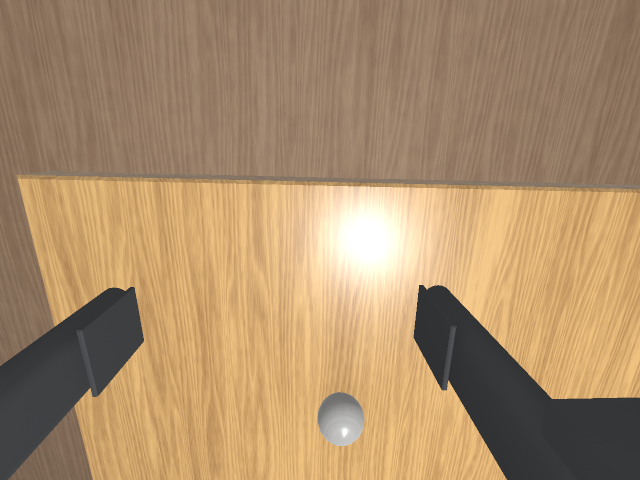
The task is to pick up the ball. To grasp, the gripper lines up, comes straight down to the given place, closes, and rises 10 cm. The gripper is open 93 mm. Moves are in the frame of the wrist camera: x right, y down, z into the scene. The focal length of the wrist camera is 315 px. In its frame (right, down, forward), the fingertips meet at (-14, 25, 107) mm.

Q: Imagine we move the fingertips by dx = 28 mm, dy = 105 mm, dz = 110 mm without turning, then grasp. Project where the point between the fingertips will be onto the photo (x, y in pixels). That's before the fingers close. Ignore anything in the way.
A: (340, 428)

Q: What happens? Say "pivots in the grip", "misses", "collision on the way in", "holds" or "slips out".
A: holds

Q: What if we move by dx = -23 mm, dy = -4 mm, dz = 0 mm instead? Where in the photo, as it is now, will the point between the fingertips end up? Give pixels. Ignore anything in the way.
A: (210, 300)

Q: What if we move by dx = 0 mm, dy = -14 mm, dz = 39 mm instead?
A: (290, 263)
